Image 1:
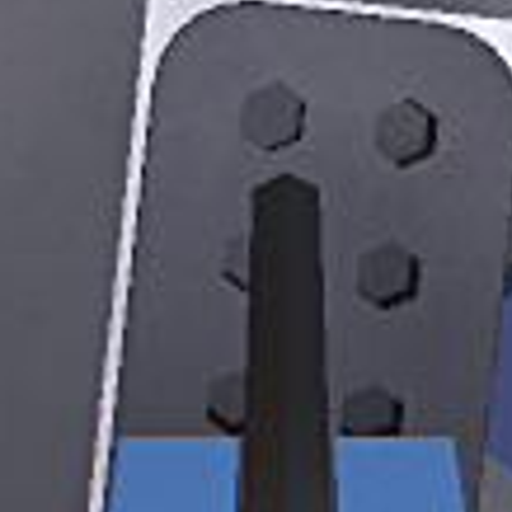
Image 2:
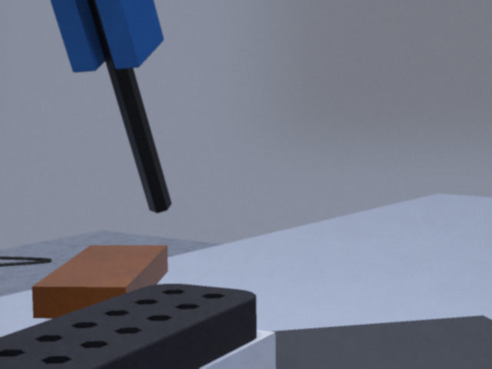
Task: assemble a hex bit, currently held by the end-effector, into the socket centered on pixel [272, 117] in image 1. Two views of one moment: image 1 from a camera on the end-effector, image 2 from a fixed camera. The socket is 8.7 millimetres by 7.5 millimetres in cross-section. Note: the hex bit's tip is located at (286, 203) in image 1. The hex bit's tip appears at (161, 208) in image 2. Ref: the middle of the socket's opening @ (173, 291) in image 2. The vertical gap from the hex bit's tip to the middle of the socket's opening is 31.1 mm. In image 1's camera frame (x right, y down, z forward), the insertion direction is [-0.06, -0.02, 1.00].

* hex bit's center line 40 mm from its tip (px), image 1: (286, 435)
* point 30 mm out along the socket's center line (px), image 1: (287, 126)
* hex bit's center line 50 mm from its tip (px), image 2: (122, 76)
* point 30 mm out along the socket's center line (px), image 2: (171, 208)
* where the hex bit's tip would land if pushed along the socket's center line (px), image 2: (163, 296)
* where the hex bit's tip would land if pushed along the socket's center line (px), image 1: (270, 183)
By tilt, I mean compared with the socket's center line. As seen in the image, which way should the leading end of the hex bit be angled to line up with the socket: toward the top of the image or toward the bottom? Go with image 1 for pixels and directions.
bottom
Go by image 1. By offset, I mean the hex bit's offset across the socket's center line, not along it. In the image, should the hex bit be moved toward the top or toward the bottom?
Top
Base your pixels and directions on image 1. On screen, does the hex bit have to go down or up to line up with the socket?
Up
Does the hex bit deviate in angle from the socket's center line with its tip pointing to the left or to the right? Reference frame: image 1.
right
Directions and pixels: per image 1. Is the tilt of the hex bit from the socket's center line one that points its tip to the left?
no
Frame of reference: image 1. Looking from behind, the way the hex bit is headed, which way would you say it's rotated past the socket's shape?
Counterclockwise.
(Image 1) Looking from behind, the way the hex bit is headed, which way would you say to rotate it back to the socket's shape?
Clockwise.
